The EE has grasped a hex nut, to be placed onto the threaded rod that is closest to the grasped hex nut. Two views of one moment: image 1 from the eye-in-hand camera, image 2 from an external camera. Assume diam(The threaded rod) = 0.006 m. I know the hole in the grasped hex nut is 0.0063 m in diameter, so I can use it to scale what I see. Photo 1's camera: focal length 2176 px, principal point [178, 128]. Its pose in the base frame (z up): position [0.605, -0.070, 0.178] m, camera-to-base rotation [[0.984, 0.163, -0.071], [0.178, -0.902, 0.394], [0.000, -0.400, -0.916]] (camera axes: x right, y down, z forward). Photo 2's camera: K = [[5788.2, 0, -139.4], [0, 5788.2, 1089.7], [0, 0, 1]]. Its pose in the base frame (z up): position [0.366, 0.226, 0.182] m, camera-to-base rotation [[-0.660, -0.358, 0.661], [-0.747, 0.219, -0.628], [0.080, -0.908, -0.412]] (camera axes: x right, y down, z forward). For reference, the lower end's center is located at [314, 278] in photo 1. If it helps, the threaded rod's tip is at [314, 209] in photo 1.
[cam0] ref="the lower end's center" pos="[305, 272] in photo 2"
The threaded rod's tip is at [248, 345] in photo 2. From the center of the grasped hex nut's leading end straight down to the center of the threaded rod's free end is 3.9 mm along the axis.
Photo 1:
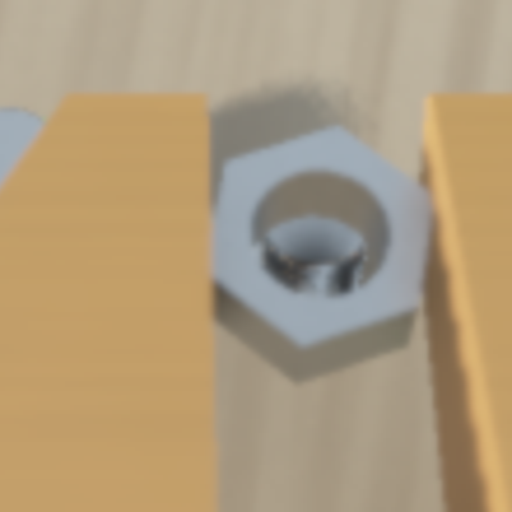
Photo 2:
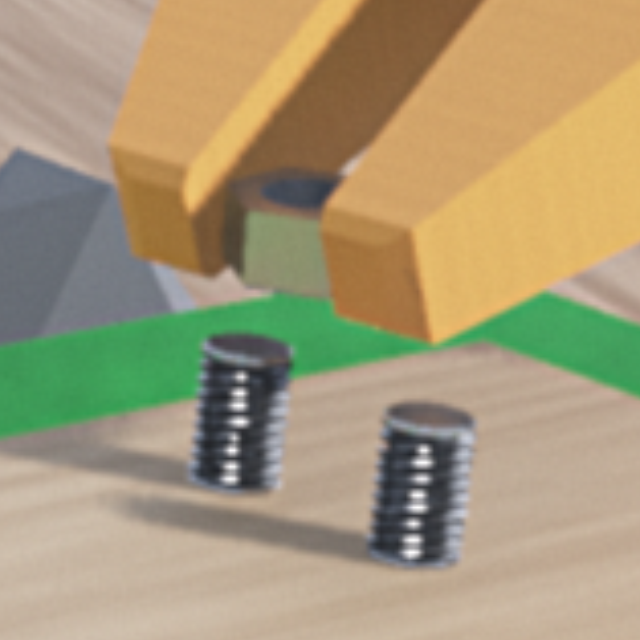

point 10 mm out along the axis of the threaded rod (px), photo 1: [326, 129]
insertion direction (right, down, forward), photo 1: [0.00, 0.40, 0.92]
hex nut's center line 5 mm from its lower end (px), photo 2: [311, 196]
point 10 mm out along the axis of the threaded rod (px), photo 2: [266, 189]
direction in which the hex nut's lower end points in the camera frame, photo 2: [-0.04, 0.89, 0.46]
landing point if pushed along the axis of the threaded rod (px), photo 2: [298, 332]
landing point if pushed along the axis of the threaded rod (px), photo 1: [309, 304]
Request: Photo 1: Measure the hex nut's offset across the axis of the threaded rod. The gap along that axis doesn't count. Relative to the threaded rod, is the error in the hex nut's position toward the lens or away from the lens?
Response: Toward the lens
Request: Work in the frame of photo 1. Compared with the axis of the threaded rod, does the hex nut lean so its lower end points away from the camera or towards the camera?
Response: towards
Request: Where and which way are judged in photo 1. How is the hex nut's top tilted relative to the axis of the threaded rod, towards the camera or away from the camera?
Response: away
